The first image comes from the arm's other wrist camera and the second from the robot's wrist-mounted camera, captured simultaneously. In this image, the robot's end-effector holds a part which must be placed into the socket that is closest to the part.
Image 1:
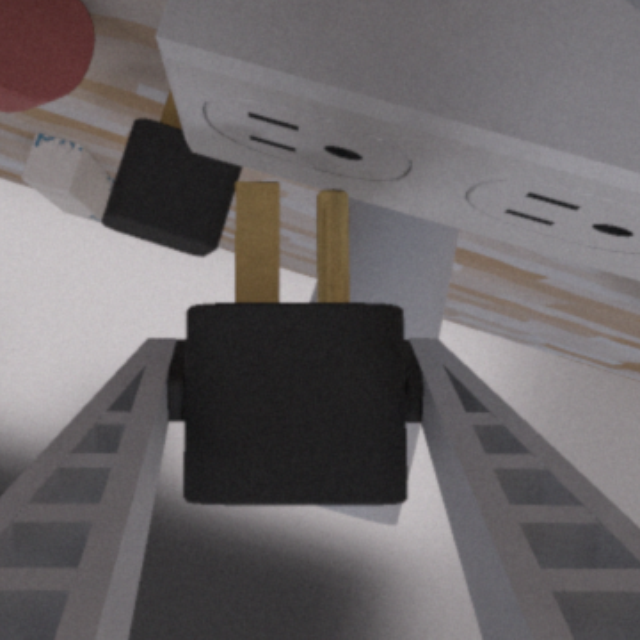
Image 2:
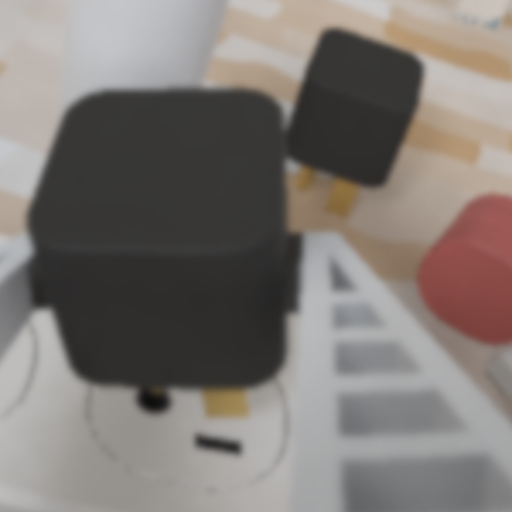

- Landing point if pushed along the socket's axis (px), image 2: x=187, y=410
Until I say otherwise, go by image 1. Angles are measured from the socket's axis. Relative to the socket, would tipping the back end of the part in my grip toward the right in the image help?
No
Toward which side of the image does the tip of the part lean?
Left
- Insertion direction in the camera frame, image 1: [0.28, -0.94, 0.17]
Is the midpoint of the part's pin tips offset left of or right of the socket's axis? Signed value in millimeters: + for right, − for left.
0.2
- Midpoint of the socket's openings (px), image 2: x=189, y=406
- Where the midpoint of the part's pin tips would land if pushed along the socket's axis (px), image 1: x=307, y=141
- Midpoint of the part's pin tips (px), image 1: x=292, y=191
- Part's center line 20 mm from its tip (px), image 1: x=293, y=326
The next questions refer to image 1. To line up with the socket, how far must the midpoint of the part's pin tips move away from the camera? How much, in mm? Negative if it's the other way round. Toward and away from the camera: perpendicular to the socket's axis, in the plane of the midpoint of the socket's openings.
0.8
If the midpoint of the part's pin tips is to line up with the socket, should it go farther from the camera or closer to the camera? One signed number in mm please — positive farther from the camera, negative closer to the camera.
0.8
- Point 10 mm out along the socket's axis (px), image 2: x=201, y=369
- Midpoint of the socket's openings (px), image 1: x=305, y=142
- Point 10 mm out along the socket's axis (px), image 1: x=287, y=205
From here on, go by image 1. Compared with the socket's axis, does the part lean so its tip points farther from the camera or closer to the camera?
Farther
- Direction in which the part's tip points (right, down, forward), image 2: [0.01, 0.85, 0.53]
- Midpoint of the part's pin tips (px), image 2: x=196, y=381
